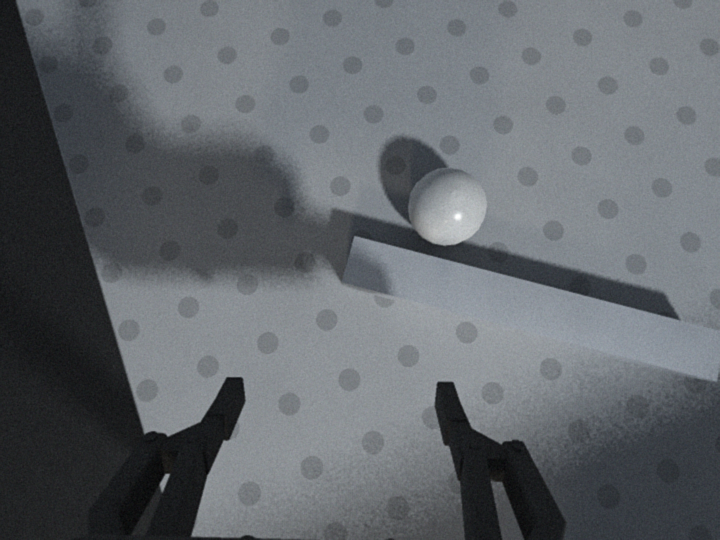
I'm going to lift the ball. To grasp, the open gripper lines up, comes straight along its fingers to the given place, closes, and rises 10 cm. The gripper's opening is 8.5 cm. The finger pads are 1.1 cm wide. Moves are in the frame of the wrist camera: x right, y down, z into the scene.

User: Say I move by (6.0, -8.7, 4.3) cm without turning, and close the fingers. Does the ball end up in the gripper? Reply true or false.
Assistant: false

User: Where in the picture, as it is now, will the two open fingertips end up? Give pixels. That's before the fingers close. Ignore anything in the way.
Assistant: (375, 210) and (529, 213)

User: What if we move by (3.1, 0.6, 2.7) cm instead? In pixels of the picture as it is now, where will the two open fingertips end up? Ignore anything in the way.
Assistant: (319, 385) and (485, 389)

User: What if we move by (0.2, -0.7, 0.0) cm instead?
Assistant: (249, 373) and (440, 378)

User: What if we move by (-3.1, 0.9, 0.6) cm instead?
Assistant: (180, 406) and (364, 410)

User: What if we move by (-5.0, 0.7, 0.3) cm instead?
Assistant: (136, 403) and (323, 408)

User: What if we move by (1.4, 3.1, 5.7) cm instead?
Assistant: (296, 412) and (439, 416)

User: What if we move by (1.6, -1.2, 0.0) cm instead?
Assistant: (281, 363) and (471, 367)

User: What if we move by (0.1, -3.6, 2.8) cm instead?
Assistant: (263, 304) and (427, 307)
